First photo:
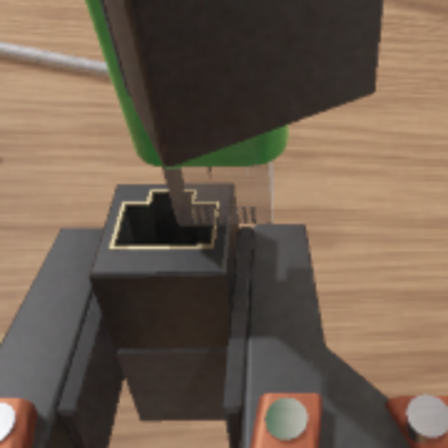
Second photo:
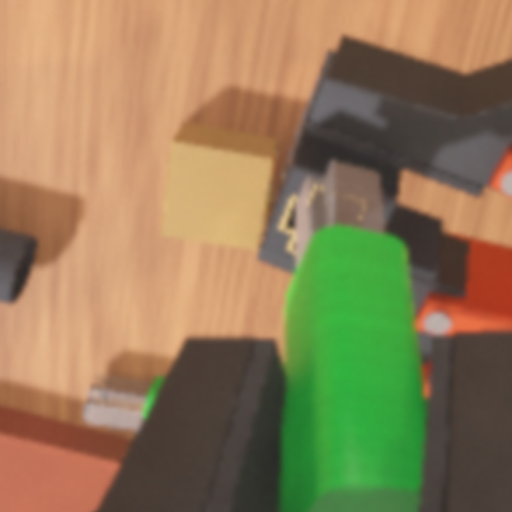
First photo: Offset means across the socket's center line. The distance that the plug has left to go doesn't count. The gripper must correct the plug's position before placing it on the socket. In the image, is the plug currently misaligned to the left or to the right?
To the right
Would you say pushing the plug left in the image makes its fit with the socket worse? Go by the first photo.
No
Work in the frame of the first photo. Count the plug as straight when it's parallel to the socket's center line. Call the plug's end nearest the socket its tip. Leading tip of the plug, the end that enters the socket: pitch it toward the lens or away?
Toward the lens
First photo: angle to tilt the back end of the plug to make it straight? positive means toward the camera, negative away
-9°
